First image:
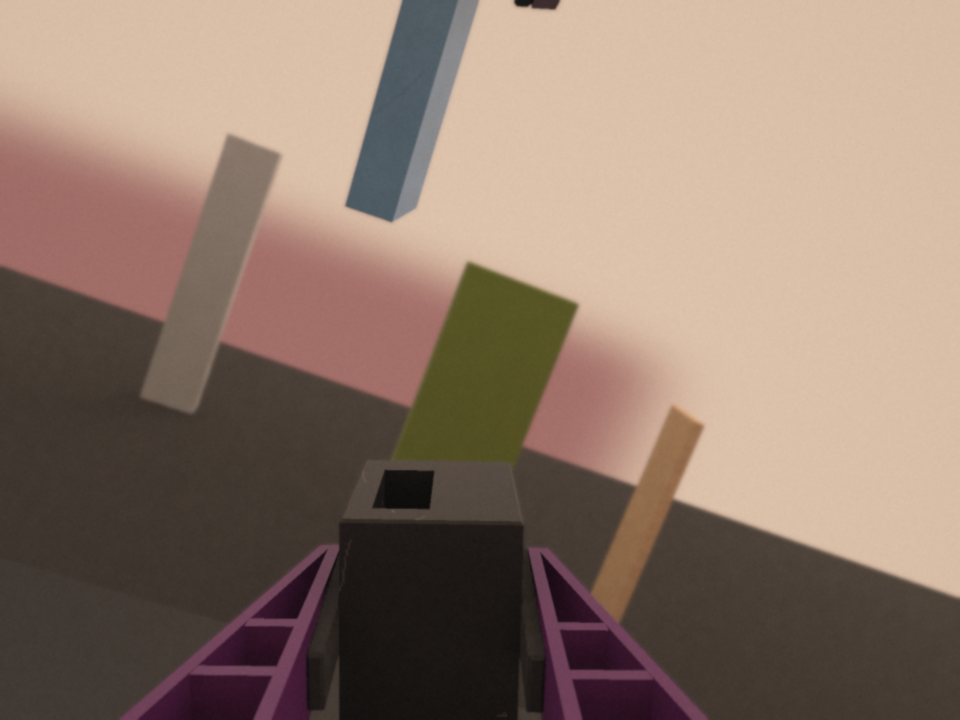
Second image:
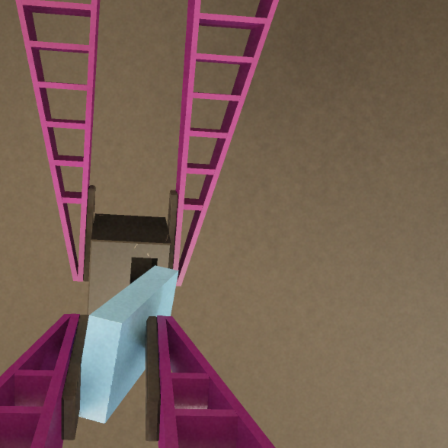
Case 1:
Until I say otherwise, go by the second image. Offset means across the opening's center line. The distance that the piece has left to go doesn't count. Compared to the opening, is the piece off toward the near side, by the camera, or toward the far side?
Toward the near side, 13.7 mm.
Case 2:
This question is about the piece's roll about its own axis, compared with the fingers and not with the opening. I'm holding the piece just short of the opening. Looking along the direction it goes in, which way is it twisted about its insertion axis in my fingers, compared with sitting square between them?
Clockwise
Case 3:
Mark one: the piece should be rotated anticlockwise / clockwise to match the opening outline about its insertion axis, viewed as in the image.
anticlockwise
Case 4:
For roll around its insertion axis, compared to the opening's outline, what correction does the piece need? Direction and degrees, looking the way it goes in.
Counterclockwise 5.0°
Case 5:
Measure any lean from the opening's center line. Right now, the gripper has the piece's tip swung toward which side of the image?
Right
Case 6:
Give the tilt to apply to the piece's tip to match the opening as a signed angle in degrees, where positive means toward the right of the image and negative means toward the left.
-14.9°
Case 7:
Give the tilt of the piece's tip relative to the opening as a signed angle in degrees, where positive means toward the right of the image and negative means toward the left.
+14.9°
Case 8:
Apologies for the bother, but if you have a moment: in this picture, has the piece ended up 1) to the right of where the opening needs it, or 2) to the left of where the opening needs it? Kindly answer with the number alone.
1
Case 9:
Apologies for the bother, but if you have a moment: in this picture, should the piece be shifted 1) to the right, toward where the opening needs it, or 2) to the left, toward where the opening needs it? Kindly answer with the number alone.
2
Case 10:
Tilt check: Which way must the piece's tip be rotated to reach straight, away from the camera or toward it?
The tip must be rotated 11.9° toward the camera.
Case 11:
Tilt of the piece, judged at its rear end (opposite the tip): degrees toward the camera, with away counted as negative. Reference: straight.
11.9°
